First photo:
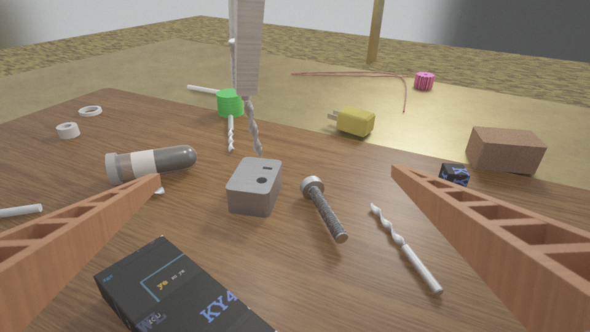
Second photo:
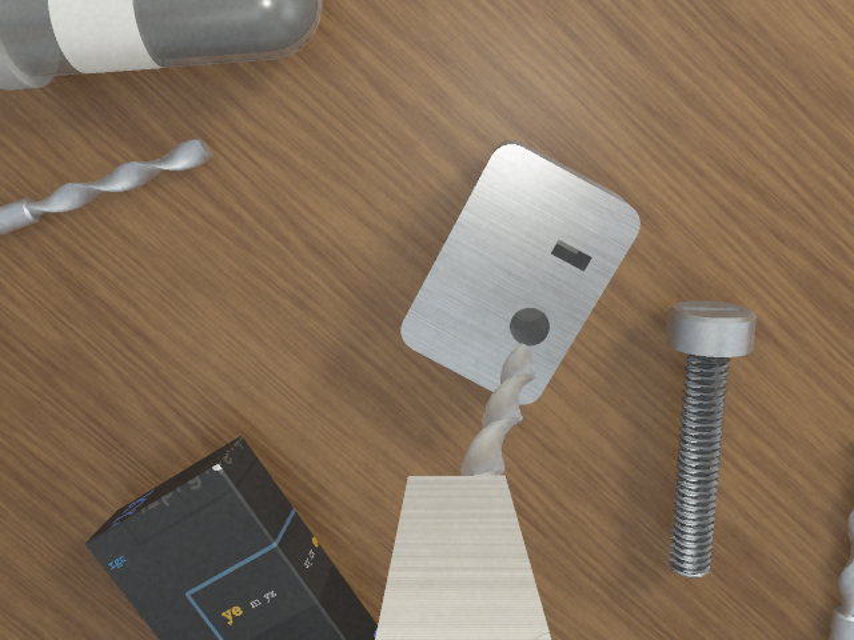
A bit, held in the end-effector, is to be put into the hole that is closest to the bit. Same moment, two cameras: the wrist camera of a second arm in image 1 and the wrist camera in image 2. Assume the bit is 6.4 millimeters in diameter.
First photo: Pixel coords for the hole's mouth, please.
[261, 180]
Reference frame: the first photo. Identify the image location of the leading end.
[258, 154]
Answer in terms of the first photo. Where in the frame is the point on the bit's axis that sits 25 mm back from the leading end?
[252, 126]
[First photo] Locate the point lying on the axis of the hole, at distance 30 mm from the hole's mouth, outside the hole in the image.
[260, 146]
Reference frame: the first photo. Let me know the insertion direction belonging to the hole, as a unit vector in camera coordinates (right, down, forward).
[-0.02, 0.85, 0.53]
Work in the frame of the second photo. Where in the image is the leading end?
[524, 358]
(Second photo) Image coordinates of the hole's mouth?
[529, 326]
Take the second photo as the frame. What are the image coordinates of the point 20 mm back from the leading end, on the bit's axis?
[505, 407]
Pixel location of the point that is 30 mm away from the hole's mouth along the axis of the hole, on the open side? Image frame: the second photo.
[532, 369]
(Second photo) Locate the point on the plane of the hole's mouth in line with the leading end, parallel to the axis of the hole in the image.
[523, 327]
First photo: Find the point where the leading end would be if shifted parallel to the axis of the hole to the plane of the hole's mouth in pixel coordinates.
[260, 180]
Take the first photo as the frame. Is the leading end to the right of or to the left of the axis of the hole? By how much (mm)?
1.3 mm left
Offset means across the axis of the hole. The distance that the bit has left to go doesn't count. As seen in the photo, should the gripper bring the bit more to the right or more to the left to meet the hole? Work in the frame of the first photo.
It should bring it more to the right.
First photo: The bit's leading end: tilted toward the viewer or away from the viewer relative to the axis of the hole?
Away
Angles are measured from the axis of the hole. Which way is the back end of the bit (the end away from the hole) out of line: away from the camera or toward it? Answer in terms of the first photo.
Toward it
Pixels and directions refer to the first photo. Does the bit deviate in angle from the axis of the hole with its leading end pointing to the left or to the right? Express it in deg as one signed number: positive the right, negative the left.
7.6
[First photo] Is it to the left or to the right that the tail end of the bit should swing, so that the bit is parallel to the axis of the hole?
Right
